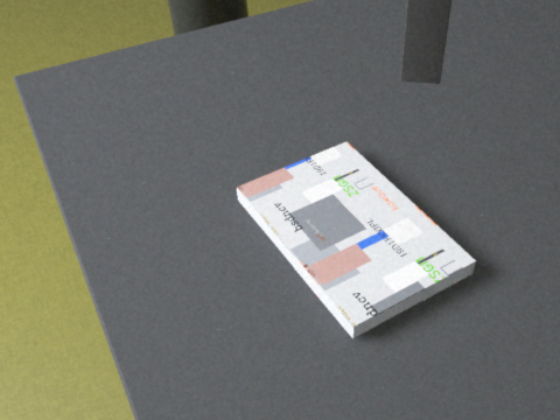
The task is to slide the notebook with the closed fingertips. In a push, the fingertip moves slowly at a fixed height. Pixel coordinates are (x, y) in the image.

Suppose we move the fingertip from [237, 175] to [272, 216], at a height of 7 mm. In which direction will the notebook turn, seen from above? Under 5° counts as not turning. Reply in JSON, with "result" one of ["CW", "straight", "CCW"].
{"result": "CCW"}
